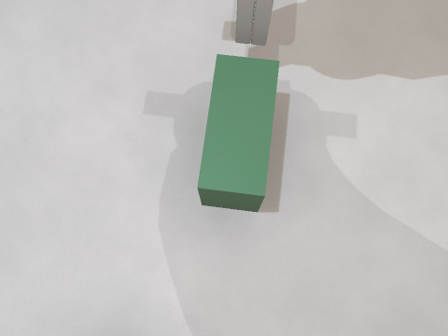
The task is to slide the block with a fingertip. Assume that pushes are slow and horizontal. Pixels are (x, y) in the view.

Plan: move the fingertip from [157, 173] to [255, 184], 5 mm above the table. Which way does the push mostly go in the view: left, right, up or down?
right

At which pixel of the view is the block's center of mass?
[238, 137]

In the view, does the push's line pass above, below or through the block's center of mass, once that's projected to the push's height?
Below it

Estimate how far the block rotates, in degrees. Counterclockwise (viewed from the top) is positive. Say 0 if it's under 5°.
46
